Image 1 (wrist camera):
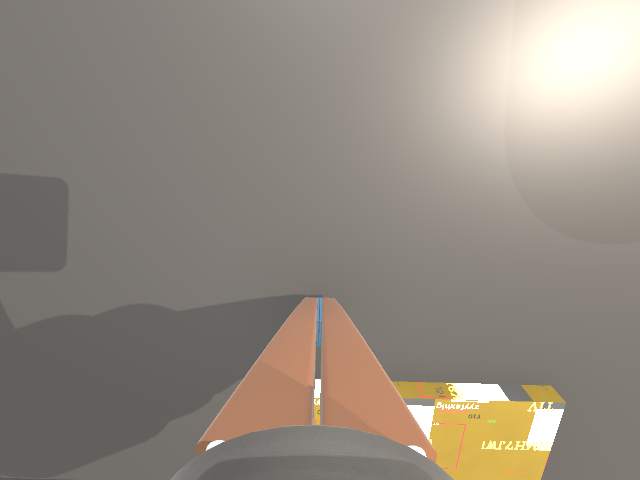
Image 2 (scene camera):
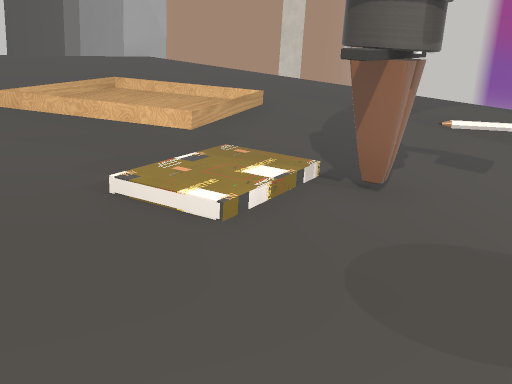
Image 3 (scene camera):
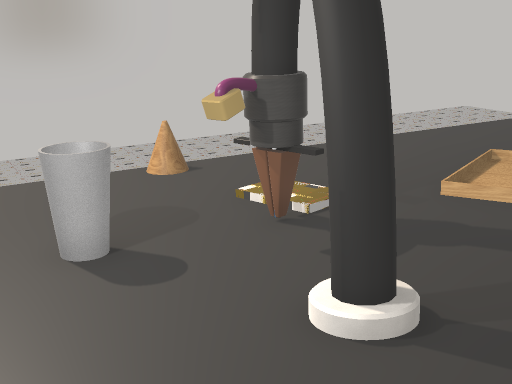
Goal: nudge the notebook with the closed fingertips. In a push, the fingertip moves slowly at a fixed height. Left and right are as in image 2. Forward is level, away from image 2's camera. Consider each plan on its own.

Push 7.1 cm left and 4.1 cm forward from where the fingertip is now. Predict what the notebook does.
It slides, and turns counterclockwise by about 25° (seen from above).

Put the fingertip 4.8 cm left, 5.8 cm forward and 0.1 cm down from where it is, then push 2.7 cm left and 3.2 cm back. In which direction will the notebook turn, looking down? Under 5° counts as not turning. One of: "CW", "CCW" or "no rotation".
no rotation

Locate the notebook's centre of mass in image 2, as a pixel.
(224, 175)

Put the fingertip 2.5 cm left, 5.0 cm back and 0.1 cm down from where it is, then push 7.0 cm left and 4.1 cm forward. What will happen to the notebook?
It slides along with almost no turn.

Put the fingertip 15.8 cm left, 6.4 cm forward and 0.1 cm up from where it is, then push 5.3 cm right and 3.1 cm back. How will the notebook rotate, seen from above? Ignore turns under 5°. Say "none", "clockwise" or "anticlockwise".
clockwise

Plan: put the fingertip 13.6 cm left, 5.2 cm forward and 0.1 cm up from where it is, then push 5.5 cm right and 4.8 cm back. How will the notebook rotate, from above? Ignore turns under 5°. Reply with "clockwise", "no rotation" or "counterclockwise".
clockwise

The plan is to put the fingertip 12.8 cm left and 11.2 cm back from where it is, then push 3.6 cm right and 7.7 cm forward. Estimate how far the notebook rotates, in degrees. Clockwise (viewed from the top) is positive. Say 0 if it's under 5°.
-10

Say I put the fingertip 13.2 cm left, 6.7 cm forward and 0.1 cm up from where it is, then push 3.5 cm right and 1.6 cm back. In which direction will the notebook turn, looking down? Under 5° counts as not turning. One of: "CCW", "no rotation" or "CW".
CW

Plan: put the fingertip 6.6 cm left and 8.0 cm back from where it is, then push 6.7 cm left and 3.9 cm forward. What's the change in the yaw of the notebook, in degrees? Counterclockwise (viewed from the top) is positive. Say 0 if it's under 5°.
-32

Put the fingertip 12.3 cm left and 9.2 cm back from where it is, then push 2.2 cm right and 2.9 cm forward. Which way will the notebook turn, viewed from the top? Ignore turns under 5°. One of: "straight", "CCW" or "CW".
CCW

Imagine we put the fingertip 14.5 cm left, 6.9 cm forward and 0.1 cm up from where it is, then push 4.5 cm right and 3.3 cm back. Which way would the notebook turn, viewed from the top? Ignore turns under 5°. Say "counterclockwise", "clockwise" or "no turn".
clockwise

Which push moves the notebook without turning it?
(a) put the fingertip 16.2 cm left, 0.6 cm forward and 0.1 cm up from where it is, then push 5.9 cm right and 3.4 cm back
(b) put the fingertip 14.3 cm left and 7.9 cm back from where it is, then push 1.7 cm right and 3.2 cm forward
(b)
